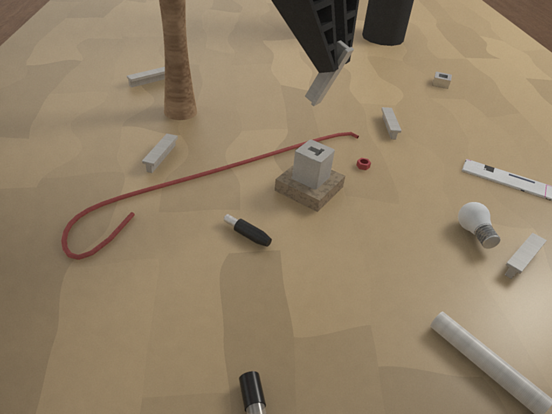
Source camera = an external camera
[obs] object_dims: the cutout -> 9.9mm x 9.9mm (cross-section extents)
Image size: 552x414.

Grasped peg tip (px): (311, 100)
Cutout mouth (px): (315, 150)
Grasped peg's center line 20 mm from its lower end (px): (326, 75)
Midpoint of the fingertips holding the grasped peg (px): (334, 67)
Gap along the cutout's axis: 35.2 mm
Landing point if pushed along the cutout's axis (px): (305, 146)

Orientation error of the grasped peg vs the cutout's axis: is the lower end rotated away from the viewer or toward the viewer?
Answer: Away

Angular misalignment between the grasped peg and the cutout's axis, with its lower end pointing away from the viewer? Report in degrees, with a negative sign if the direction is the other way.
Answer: 4

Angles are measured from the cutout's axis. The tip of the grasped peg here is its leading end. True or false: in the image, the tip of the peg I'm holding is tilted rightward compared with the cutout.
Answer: False

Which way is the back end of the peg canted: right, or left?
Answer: It's canted right.

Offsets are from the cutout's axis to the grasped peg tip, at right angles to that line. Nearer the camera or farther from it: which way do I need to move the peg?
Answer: Nearer the camera.

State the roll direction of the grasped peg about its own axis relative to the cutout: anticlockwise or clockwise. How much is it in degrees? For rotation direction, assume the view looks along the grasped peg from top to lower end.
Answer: Can't tell exactly from this view: probably between 16 degrees clockwise and 16 degrees anticlockwise. A closer look or another angle would help.

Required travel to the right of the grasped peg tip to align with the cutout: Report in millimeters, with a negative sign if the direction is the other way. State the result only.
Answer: 7.2

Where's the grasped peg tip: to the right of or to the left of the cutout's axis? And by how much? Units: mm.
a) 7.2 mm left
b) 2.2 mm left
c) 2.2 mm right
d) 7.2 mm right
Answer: a
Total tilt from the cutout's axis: 22 degrees
